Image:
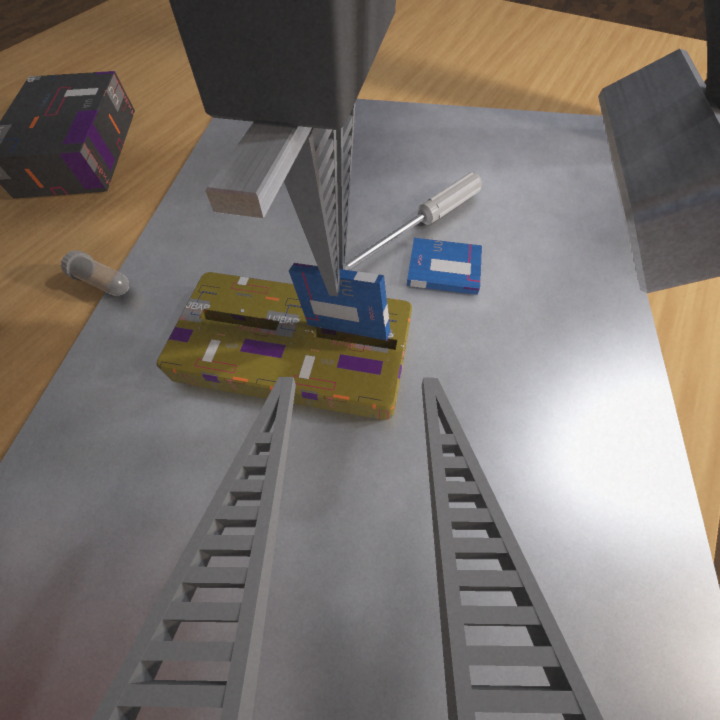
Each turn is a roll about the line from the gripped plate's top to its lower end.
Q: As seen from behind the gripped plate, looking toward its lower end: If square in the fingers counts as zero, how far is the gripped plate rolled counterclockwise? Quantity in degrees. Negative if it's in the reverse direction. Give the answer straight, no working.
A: -8.3

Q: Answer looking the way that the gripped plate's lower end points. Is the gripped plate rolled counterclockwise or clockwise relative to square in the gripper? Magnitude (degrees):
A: Clockwise, 8.3°

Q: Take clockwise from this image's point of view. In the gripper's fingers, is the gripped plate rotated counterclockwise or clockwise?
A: Clockwise
